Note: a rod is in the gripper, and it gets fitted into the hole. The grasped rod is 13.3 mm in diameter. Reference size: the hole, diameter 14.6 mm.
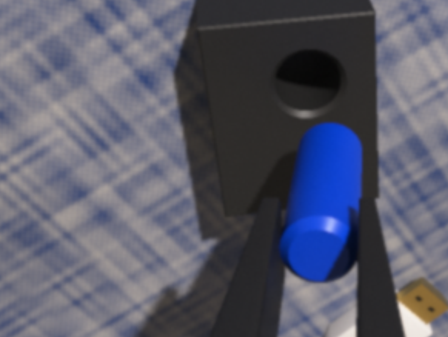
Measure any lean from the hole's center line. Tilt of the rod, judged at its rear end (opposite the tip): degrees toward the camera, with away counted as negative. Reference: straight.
9°
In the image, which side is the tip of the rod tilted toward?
Right
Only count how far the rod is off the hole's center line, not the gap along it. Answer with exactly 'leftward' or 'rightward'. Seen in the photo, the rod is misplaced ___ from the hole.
rightward
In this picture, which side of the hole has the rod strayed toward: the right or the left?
It has strayed toward the right.
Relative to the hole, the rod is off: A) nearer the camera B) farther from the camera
B
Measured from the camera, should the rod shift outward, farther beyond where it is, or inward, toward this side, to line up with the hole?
Inward
